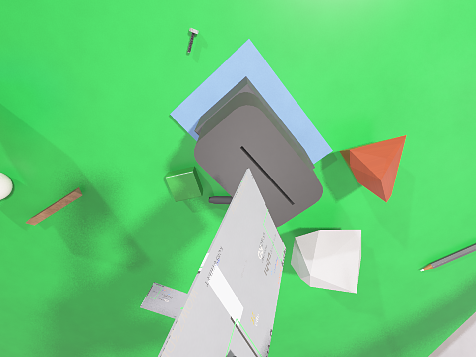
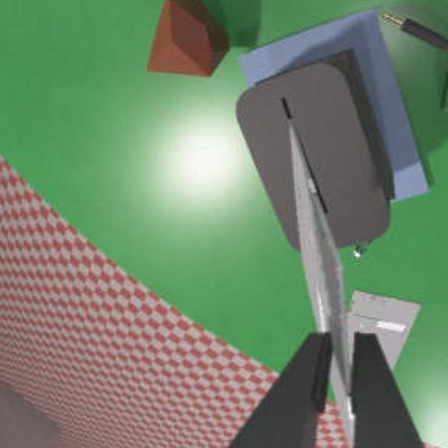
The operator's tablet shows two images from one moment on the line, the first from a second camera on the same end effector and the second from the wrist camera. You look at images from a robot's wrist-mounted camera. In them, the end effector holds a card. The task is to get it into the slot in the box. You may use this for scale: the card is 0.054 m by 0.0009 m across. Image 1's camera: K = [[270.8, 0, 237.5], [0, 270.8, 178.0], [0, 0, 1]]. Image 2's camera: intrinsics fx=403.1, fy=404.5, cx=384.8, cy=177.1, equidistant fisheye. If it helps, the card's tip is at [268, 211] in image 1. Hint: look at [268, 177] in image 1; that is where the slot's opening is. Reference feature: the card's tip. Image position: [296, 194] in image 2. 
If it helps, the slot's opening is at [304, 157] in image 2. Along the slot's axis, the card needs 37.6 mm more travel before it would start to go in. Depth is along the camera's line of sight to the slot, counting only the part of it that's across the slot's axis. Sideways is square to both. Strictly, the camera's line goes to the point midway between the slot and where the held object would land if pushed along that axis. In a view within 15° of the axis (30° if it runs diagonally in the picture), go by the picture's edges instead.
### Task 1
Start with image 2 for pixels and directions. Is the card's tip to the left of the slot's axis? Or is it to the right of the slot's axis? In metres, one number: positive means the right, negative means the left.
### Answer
0.004

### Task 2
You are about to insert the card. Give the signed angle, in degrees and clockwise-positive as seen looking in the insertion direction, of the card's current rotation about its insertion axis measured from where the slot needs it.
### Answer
+17°

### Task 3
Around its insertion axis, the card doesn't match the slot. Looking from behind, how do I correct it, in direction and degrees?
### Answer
Counter-clockwise by 17°

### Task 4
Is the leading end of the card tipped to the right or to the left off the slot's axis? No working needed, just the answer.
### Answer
Left

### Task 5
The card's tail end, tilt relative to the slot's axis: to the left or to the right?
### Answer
Right
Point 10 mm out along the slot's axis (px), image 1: [270, 184]
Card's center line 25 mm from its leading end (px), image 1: [258, 246]
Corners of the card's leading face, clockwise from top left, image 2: [289, 122], [292, 122], [304, 257], [301, 257]
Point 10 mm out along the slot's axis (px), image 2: [300, 165]
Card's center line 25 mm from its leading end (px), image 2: [304, 229]
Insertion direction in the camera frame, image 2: [-0.01, -0.35, 0.94]
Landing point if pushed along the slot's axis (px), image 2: [313, 160]
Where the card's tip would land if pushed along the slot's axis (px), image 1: [262, 177]

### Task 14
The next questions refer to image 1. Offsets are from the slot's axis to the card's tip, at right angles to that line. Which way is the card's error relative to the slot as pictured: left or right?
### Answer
Left
